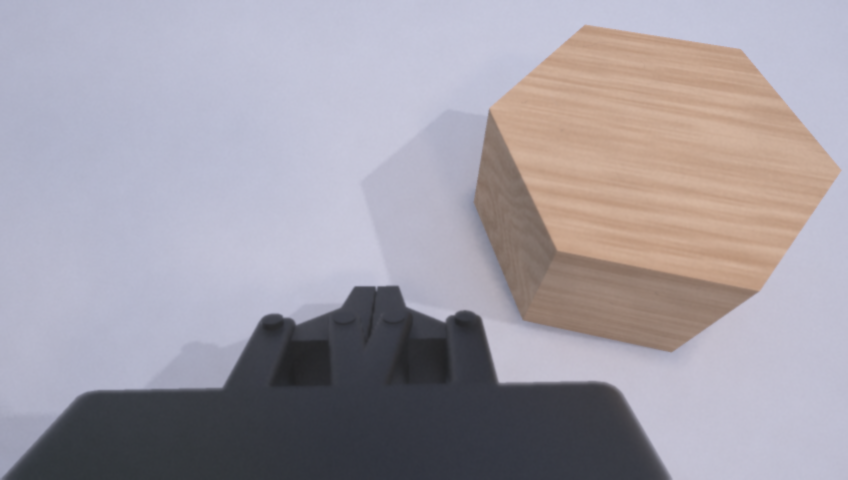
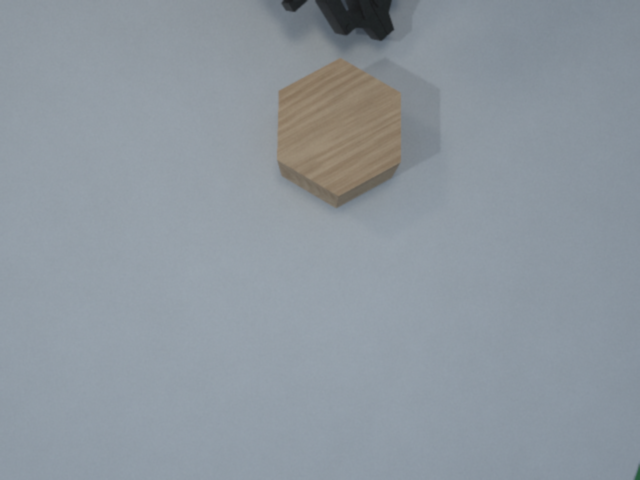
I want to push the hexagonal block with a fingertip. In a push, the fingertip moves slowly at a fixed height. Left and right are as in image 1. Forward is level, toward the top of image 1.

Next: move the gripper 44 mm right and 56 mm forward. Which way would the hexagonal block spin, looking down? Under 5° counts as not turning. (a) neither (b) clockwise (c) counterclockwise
b

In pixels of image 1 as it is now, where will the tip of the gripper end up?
(530, 136)
